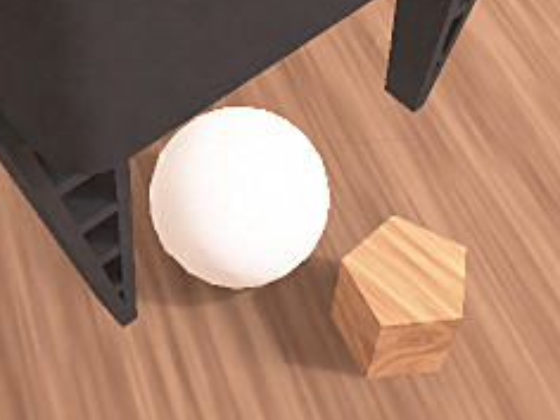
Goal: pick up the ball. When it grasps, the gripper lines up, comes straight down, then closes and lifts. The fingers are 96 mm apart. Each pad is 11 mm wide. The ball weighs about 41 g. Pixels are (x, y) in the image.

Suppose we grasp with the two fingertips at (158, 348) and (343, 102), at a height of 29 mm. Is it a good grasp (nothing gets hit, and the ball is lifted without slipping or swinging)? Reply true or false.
true
